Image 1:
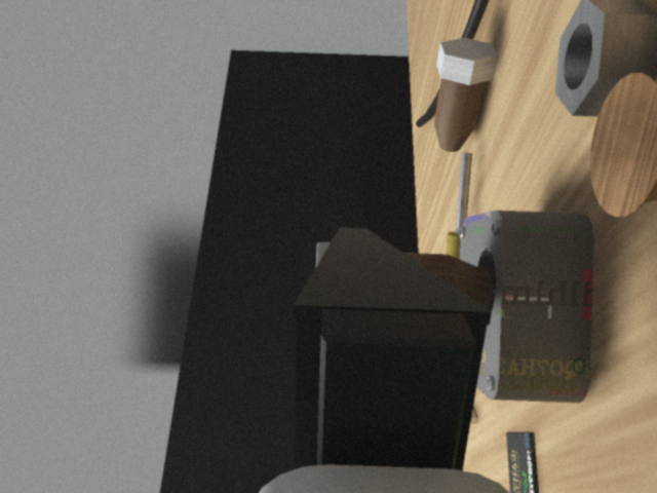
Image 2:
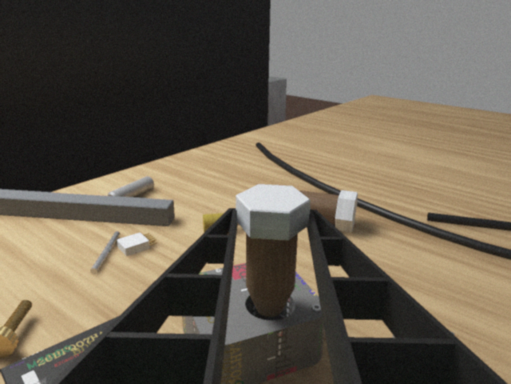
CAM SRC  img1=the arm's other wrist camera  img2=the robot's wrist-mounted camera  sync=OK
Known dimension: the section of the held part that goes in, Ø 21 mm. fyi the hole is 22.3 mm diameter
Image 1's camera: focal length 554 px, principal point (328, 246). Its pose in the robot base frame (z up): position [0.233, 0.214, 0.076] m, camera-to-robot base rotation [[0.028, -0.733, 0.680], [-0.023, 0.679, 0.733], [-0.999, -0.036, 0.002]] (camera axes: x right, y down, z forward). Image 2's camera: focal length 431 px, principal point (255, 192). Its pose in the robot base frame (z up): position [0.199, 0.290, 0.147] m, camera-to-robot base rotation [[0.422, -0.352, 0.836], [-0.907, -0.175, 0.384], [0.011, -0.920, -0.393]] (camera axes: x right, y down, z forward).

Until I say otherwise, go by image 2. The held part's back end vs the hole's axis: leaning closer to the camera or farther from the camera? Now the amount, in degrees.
0°
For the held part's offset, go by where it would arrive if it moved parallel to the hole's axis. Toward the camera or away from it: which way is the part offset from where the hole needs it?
Toward
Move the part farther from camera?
Yes
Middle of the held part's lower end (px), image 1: (487, 289)
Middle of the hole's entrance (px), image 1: (485, 283)
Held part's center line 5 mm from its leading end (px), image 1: (471, 288)
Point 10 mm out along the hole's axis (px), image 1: (453, 282)
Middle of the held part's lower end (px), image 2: (269, 308)
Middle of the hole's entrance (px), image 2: (270, 303)
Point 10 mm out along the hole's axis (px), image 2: (270, 285)
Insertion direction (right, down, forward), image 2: [-0.01, 0.92, 0.39]
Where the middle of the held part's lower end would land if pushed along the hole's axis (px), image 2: (269, 308)
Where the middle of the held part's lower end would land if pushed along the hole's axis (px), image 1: (487, 289)
